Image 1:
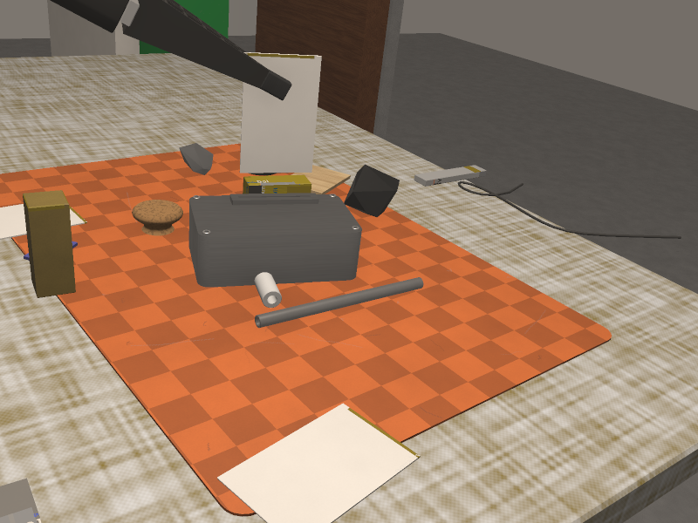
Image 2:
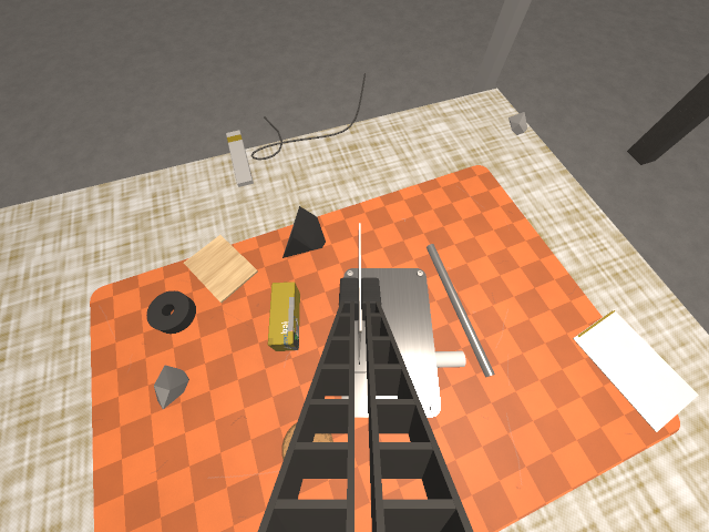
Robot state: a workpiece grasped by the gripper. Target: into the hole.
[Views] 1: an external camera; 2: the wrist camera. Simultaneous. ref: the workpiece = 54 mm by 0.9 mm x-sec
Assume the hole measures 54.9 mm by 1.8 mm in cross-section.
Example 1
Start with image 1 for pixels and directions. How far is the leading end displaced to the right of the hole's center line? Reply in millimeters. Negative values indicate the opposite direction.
0
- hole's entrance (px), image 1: [274, 196]
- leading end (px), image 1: [276, 172]
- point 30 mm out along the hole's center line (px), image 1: [277, 158]
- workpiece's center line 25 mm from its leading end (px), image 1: [278, 140]
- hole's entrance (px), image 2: [358, 327]
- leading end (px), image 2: [358, 321]
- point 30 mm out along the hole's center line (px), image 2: [358, 316]
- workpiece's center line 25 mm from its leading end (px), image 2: [358, 311]
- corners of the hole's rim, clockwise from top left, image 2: [357, 294], [359, 294], [359, 363], [357, 363]
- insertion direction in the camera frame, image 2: [0.00, 0.43, 0.90]
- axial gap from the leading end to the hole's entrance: 19 mm
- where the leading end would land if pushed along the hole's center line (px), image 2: [358, 327]
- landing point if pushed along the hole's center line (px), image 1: [274, 196]
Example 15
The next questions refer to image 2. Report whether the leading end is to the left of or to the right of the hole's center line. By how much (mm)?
0 mm
